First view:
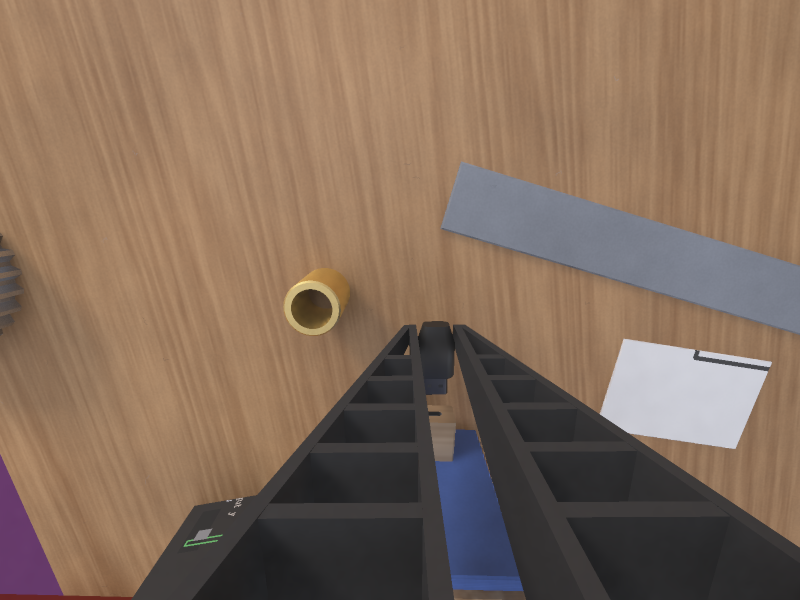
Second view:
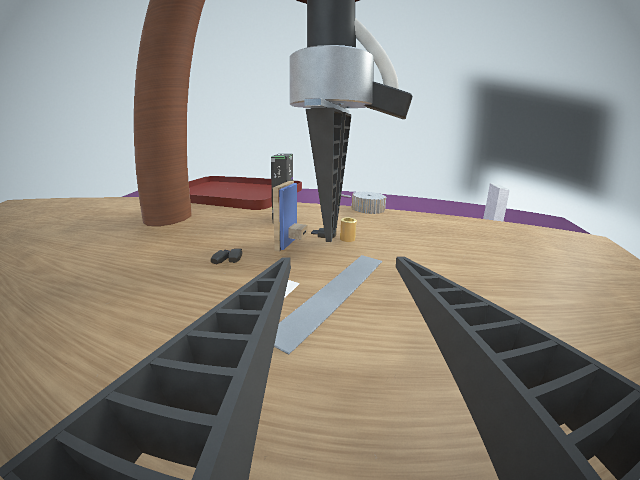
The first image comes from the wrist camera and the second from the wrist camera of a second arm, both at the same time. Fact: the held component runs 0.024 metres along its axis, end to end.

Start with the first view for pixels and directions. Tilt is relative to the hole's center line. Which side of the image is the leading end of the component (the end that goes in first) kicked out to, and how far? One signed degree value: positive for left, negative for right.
-2°

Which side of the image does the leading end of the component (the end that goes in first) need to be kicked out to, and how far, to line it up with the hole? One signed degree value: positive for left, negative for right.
2°

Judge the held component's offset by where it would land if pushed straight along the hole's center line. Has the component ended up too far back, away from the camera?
No

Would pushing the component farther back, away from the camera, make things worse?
No

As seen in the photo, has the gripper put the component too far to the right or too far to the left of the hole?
It has put it too far to the right.

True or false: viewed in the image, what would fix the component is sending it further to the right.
False

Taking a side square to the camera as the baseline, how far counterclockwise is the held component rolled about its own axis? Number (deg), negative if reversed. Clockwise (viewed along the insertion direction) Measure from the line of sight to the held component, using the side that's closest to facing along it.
5
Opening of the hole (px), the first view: [429, 413]
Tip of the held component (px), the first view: [434, 393]
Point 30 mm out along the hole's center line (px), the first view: [433, 329]
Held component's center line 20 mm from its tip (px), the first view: [435, 336]
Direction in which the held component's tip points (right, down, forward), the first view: [0.01, 0.96, 0.28]
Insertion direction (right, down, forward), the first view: [-0.03, 0.97, 0.25]
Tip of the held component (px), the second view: [312, 231]
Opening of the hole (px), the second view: [304, 232]
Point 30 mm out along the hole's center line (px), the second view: [332, 236]
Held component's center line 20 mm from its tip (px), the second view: [331, 233]
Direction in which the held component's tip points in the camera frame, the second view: [-0.96, -0.10, 0.26]
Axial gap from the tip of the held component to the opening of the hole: 9 mm
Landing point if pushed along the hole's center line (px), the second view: [304, 230]
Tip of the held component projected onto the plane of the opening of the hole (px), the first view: [433, 417]

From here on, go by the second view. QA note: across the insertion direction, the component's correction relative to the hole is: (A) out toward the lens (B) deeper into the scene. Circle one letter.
B

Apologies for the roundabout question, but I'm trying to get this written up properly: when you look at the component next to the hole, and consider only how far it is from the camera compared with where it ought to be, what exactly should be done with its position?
Move it farther from the camera
